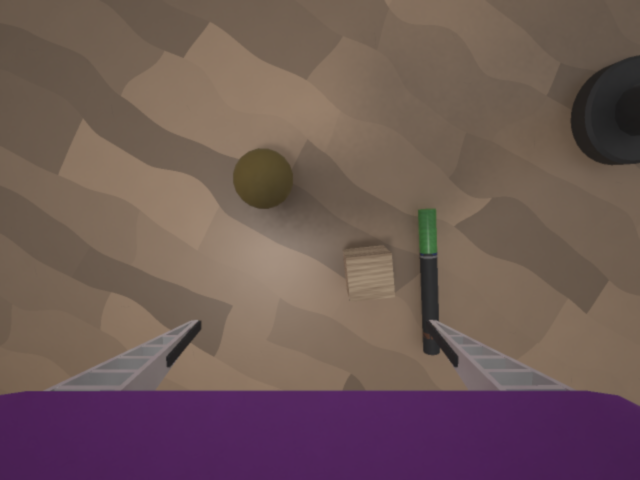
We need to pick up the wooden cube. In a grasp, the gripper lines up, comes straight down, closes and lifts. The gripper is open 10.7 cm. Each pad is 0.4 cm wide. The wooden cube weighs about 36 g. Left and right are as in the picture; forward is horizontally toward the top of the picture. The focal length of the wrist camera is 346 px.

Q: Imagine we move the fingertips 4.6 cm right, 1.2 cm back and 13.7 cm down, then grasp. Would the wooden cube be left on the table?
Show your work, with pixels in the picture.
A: Open fingertips: (307, 275) and (429, 275)
Their height above the table: 3.3 cm
Way in: clear.
The fingers overlap it by 0.6 cm from their tips.
Width at the pads: 3.9 cm
Once gripped, the pads press on it about 5° from head-on.
Weight: about 36 g
Center of mass: (367, 272), 0.1 cm horizontally from the middle of where it's gripped
The pads can hold that.
Answer: No.

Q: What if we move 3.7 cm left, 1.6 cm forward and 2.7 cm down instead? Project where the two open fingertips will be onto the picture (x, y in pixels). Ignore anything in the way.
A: (149, 278) and (344, 278)

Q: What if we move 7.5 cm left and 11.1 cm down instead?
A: (154, 269) and (289, 269)

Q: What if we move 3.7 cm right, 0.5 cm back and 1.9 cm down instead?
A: (283, 319) and (483, 319)

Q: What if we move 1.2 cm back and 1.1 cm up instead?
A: (194, 360) and (432, 360)
